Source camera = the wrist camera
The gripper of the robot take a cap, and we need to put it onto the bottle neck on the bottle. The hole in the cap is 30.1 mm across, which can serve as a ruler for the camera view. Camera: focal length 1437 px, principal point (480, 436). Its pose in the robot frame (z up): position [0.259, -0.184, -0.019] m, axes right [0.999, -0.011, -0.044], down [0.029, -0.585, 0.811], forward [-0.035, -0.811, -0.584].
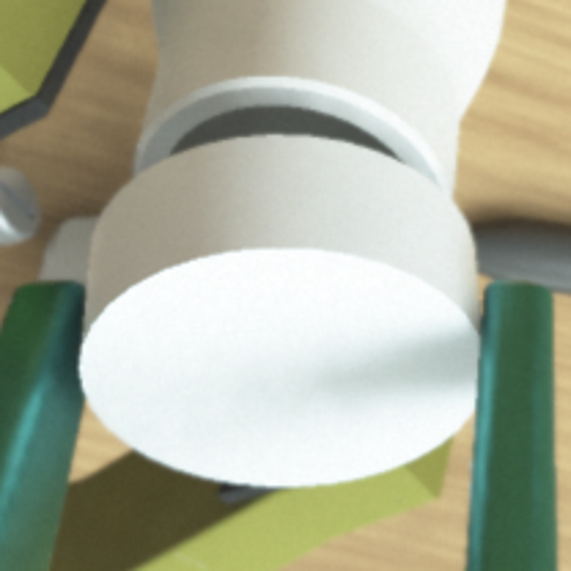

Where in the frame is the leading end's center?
(286, 269)

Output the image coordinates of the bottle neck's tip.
(292, 205)

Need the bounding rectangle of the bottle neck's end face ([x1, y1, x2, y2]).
[138, 86, 443, 306]

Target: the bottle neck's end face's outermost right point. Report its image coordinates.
(441, 233)

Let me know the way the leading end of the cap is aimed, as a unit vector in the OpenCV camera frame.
[-0.08, -0.83, 0.55]

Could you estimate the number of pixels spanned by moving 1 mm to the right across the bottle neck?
11.3

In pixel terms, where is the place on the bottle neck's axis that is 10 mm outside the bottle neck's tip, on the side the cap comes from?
(278, 289)

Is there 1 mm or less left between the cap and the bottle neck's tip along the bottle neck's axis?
no

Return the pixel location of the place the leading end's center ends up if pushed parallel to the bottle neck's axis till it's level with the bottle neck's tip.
(294, 218)

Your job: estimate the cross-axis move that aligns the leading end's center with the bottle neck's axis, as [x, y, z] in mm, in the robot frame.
[0.0, 1.6, 0.0]

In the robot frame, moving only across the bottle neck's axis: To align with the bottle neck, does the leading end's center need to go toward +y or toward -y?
+y

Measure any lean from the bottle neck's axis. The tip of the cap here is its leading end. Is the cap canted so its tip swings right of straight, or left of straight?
Left

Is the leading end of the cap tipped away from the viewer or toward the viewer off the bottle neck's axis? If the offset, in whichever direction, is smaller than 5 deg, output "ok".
ok

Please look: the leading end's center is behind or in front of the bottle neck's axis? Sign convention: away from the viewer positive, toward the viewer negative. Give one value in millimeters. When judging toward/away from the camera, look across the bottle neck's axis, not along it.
+1.5
